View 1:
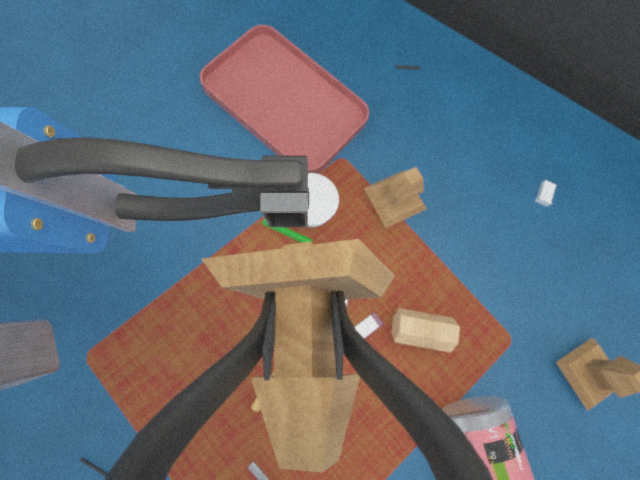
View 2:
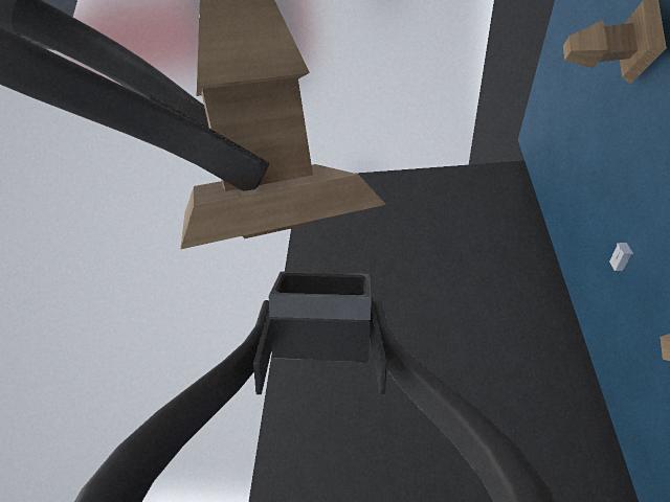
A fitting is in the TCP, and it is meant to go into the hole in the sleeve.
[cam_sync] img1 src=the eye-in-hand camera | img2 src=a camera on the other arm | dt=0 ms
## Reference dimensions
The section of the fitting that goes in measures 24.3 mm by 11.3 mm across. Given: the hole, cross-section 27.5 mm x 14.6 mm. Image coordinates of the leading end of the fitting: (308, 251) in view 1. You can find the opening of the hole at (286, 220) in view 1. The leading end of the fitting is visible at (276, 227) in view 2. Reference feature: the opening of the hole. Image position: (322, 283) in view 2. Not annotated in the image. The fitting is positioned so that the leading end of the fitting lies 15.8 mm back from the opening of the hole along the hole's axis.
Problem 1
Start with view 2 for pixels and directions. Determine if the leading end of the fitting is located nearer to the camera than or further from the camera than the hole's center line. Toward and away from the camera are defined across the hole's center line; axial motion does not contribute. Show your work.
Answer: View 2: tip at (276, 227), hole at (322, 283)
View 1: tip at (308, 251), hole at (286, 220)
Let g be the gap along the axis, d the offset away from view 2's camera, and s the offset to the right in view 2
s ≈ -14.9 mm
In view 2 it looks 19.0 mm out along the axis: 0.91 g + 0.42 d + 0.03 s = 19.0
In view 1 it looks 8.6 mm across the axis (right is positive): 0.98 d + 0.22 s = 8.6
Solving: g = 15.8 mm, d = 12.1 mm
So: Further
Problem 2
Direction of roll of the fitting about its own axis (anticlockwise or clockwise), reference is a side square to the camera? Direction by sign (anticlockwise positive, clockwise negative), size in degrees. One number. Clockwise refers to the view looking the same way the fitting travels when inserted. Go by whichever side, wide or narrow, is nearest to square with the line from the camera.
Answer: 8
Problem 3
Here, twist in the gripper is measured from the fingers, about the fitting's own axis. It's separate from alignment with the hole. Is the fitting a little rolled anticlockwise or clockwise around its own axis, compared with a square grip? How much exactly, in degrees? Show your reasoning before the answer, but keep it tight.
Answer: Across its tip, its midline runs from (242, 235) to (308, 220)
Square in the fingers, that would run from (243, 231) to (309, 223)
So it's rolled about 22° anticlockwise
So: 22 deg anticlockwise
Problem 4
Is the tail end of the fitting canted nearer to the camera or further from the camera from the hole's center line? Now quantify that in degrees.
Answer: 2 deg further
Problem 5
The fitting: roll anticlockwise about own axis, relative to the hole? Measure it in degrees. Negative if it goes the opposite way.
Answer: 22
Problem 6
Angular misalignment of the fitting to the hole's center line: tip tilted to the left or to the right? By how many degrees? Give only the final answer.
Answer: 8 deg right
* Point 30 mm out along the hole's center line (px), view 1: (285, 289)
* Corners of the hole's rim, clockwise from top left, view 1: (266, 213), (302, 213), (303, 226), (272, 226)
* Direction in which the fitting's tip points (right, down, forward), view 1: [-0.01, -0.95, 0.30]
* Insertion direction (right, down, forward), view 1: [0.00, -0.99, 0.16]
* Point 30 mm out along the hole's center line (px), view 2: (321, 193)
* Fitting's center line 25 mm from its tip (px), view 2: (261, 153)
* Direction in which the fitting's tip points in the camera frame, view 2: [0.14, 0.94, 0.32]
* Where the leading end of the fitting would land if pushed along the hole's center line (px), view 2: (278, 270)
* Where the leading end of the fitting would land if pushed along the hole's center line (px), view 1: (308, 211)
